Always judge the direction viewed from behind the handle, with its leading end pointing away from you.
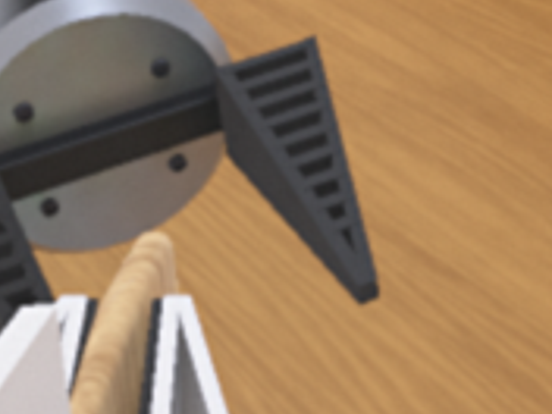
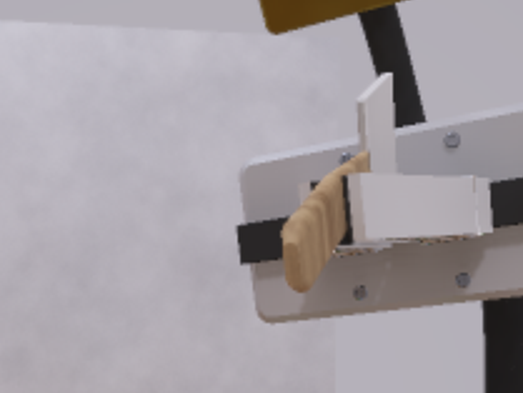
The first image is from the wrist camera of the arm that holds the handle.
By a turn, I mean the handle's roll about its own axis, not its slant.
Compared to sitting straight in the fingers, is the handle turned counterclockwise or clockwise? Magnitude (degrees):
counterclockwise, 5°

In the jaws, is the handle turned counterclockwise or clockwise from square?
counterclockwise
